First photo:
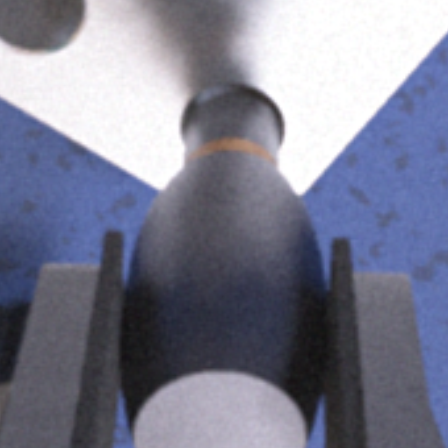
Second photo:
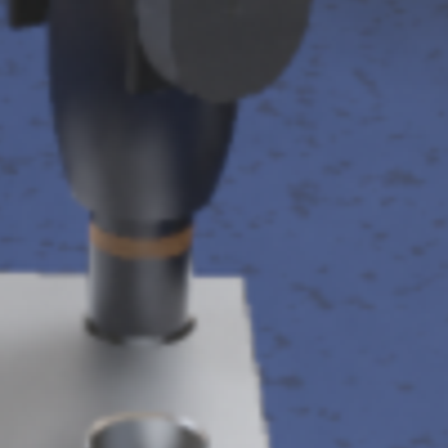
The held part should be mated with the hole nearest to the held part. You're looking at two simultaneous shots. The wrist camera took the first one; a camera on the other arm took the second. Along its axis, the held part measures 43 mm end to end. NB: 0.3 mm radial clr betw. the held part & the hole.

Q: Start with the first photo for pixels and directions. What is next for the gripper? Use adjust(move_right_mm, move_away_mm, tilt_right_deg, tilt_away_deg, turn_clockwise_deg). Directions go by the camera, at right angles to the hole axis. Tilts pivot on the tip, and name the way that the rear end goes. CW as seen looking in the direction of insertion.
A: adjust(0.0, 0.0, 0, 0, 0)
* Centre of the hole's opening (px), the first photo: [232, 129]
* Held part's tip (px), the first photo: [232, 131]
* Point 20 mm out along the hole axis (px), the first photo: [227, 249]
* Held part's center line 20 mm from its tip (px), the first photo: [227, 252]
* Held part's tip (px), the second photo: [139, 316]
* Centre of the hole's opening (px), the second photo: [138, 321]
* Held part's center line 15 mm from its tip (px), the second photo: [142, 176]
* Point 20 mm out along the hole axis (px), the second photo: [143, 133]
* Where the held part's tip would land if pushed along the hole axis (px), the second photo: [138, 321]
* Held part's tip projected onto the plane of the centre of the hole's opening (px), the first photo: [232, 129]

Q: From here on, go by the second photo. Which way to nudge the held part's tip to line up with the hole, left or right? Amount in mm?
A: 0 mm
